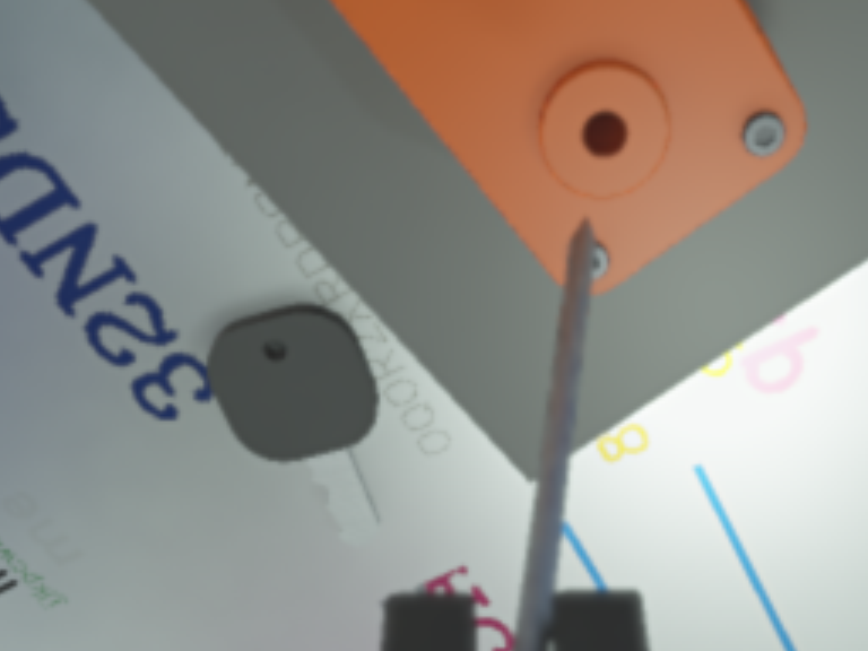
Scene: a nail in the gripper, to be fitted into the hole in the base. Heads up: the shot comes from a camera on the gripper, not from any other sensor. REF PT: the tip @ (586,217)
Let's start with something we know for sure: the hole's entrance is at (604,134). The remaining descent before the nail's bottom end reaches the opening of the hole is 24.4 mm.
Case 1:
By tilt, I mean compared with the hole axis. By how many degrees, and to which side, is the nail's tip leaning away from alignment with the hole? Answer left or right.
9 degrees, right
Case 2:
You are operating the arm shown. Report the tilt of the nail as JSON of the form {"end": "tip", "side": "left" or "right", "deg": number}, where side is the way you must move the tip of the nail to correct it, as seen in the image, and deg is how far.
{"end": "tip", "side": "left", "deg": 9}
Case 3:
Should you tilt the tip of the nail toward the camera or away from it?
away
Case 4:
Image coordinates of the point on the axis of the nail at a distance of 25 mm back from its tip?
(566,370)
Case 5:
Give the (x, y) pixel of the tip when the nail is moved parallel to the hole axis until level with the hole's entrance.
(575,136)
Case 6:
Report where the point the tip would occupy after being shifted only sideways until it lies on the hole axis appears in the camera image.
(619,215)
